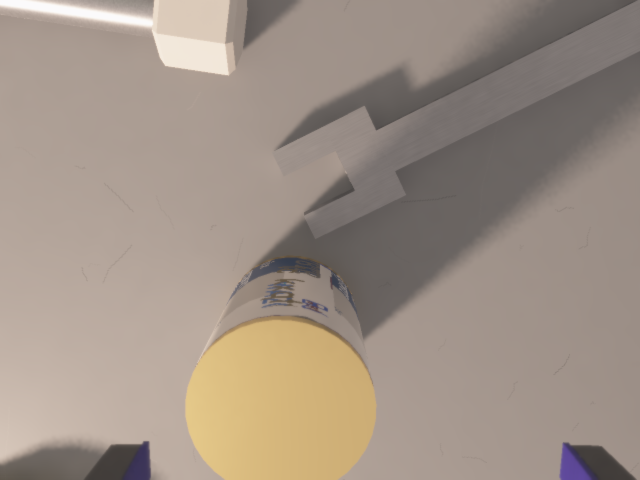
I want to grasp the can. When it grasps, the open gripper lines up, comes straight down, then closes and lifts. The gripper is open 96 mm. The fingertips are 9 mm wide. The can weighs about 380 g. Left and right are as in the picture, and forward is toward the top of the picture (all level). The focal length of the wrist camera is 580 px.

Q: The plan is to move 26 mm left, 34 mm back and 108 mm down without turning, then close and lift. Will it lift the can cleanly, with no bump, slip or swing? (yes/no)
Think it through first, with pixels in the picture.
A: Open fingertips: (165, 389) and (390, 390)
Their height above the table: 86 mm
Way in: clear.
The fingers overlap it by 24 mm from their tips.
Width at the pads: 73 mm
Once gripped, the pads press on it head-on.
Weight: about 380 g
Center of mass: (287, 355), 2 mm horizontally from the middle of where it's gripped
The pads can hold that.
Answer: yes

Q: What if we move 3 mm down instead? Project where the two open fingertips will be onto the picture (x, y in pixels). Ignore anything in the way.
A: (154, 450) and (554, 451)

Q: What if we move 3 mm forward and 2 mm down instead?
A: (153, 440) and (559, 441)
